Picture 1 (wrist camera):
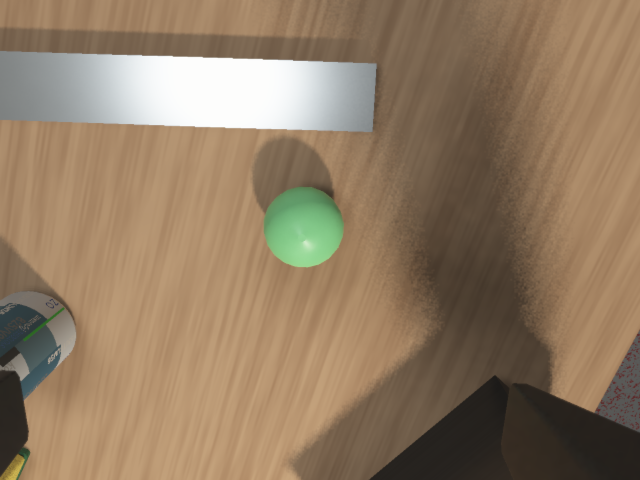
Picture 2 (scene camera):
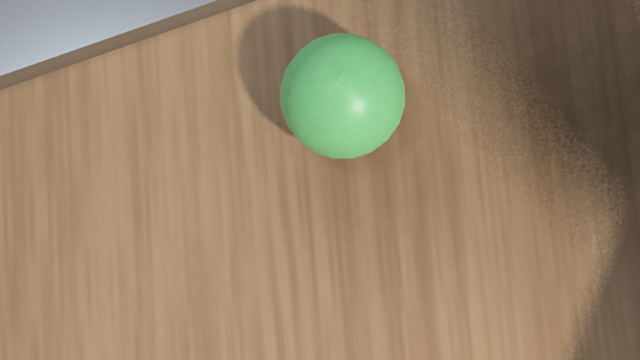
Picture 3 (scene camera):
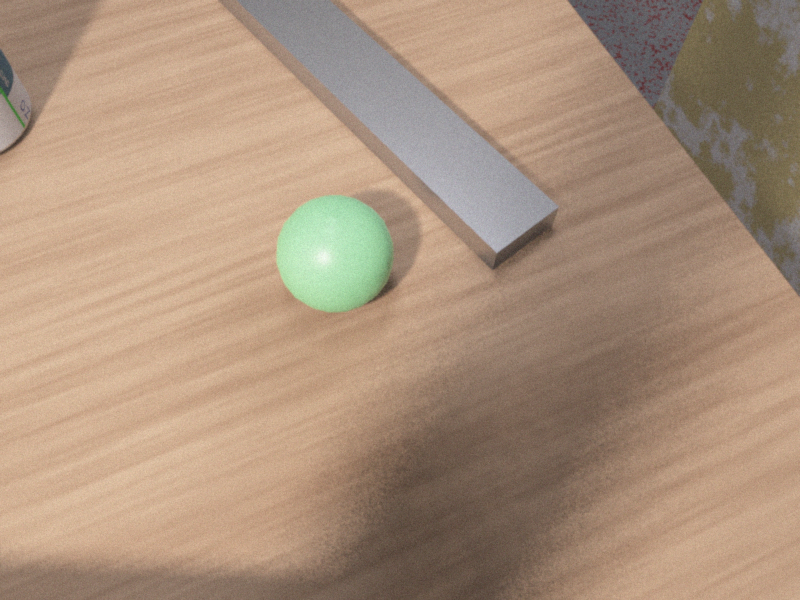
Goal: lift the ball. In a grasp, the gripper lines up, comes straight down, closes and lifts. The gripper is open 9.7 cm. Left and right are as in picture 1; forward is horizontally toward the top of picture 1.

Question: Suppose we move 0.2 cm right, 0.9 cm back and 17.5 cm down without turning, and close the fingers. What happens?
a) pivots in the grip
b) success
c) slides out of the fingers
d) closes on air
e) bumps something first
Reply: b

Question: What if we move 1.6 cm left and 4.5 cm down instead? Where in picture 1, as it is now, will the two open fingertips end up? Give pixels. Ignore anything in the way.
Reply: (59, 311) and (393, 319)

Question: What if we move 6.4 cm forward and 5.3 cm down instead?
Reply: (98, 79) and (458, 89)

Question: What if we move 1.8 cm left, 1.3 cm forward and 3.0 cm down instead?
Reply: (14, 287) and (395, 297)

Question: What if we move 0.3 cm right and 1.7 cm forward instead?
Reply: (27, 328) and (532, 341)

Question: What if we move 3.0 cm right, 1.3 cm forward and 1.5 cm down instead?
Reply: (186, 316) and (620, 327)
